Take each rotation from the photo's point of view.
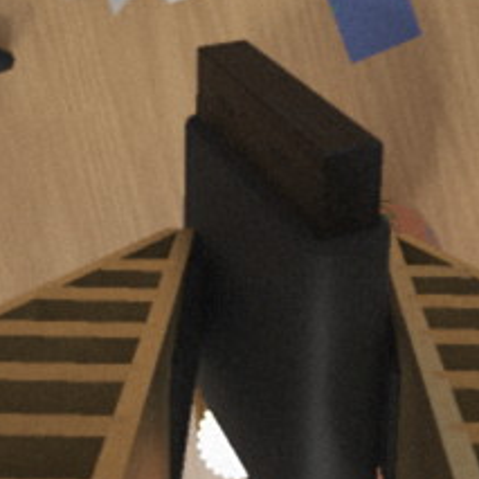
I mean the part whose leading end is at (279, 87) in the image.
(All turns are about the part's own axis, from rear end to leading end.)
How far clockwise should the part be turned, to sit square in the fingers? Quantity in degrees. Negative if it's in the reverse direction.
28
